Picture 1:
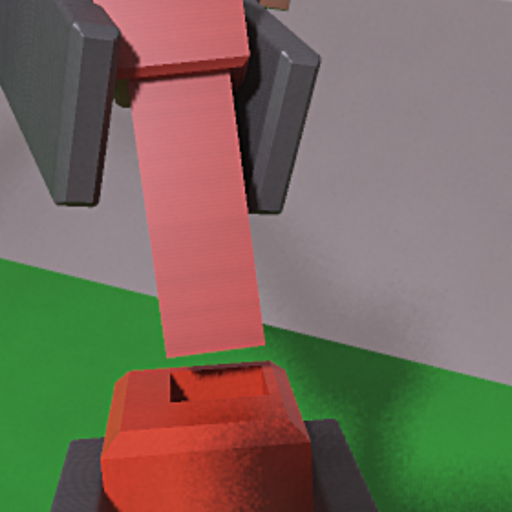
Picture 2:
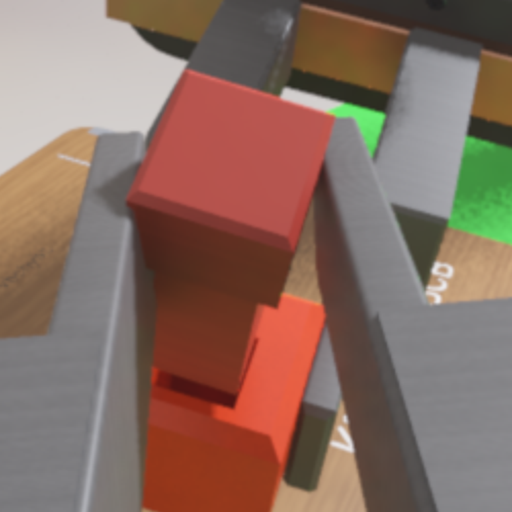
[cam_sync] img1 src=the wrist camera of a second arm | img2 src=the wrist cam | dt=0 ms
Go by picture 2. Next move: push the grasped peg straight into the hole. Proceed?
No. Swing the grasped peg's rear end 14.4° further from the camera, pivoting on its tip. Then guide it straight in.
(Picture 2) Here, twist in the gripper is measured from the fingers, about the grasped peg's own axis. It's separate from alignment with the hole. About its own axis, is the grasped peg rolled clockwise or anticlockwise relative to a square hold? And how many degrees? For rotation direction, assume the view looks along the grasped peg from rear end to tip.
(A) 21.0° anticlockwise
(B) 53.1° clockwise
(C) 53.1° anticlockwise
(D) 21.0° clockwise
D
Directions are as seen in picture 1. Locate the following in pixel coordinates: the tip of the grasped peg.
(215, 349)
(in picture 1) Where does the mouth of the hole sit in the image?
(217, 383)
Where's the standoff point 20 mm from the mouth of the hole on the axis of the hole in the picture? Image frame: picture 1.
(207, 240)
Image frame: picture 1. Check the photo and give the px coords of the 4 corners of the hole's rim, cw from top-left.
(170, 372), (261, 365), (269, 394), (169, 402)
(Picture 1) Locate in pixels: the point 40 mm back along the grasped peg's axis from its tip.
(174, 53)
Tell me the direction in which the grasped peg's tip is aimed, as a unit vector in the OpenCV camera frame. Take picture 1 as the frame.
[0.13, 0.99, 0.11]
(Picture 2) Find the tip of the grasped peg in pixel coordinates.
(207, 339)
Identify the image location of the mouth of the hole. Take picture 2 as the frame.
(204, 359)
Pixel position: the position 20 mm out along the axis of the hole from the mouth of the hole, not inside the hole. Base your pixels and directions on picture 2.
(216, 272)
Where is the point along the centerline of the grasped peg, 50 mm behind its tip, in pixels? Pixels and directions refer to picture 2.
(235, 158)
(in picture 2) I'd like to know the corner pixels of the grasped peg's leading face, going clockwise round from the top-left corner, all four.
(180, 287), (262, 313), (236, 394), (150, 366)
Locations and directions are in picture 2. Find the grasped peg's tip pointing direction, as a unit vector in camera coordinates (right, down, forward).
[-0.12, 0.60, 0.79]
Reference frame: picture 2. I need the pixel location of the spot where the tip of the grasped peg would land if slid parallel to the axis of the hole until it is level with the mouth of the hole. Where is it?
(205, 359)
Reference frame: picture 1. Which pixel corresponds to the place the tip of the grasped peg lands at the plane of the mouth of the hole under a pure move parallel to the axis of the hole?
(217, 383)
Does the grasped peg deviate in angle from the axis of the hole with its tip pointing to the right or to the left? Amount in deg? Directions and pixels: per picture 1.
right, 3.6°
